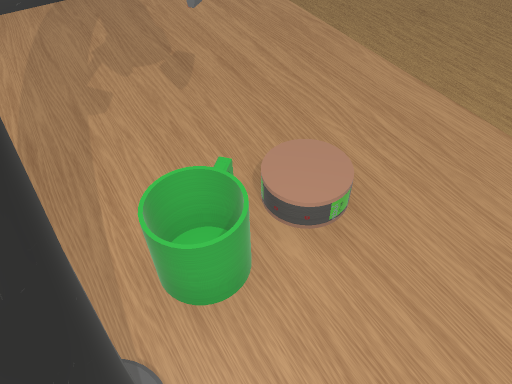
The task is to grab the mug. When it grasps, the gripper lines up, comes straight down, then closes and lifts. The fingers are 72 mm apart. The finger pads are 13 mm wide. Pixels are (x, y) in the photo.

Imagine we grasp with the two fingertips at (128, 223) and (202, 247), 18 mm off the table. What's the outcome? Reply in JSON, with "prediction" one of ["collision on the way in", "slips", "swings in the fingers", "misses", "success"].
{"prediction": "success"}
